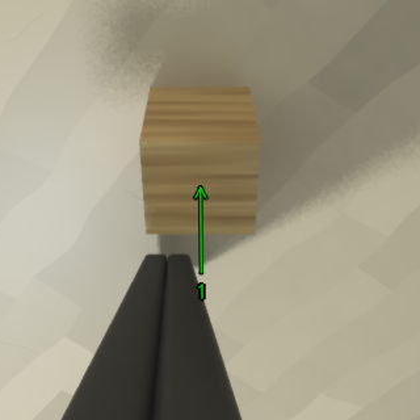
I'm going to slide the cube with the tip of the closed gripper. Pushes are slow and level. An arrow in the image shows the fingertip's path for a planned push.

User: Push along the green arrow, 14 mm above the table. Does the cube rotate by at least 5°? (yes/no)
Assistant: no
